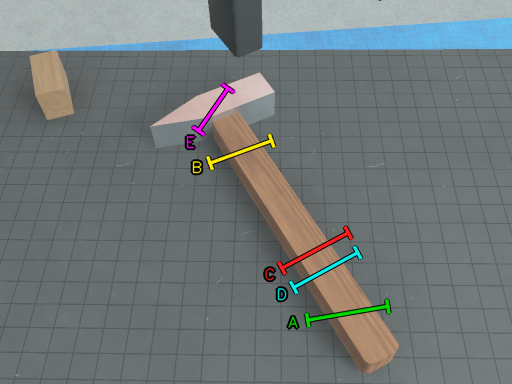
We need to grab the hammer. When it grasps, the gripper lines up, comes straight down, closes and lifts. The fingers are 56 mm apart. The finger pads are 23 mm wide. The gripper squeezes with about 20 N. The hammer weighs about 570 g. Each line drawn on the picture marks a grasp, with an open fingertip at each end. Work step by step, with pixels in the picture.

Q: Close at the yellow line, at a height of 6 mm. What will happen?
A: Open fingertips: [210, 163] and [271, 140]
Way in: clear.
The fingers overlap it by 15 mm from their tips.
Width at the pads: 25 mm
Once gripped, the pads press on it head-on.
Weight: about 570 g
Center of mass: [230, 123], 26 mm horizontally from the middle of where it's gripped
The pads can hold that.
Answer: It's held firmly, and lifts cleanly.
